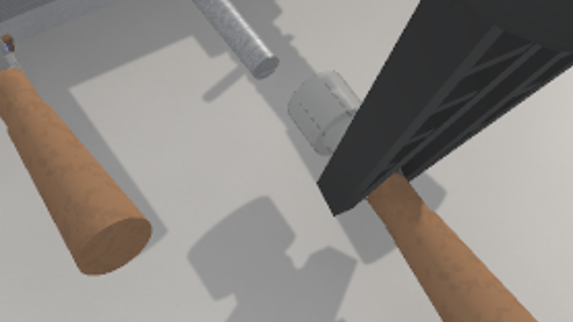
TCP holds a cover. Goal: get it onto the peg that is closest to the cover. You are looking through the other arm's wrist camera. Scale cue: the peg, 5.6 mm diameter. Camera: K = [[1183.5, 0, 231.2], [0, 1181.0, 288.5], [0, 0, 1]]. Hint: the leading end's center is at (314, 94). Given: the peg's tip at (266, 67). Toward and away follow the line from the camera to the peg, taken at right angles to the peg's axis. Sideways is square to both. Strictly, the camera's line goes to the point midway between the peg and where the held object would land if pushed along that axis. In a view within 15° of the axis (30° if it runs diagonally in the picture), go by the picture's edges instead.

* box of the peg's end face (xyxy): [253, 56, 278, 79]
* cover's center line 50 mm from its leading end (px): (468, 297)
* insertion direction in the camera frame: [-0.53, -0.74, 0.41]
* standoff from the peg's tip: 6 mm
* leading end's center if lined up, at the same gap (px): (284, 90)
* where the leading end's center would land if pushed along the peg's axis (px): (296, 73)
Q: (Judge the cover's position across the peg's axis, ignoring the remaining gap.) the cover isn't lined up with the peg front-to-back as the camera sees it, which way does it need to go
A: forward, toward the camera
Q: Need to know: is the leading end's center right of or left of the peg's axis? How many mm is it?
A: right, 4 mm
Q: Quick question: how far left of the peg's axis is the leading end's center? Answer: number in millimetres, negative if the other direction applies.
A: -4
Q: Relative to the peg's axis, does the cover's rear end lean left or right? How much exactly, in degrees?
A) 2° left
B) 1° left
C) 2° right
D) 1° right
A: A
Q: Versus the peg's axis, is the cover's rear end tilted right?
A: no
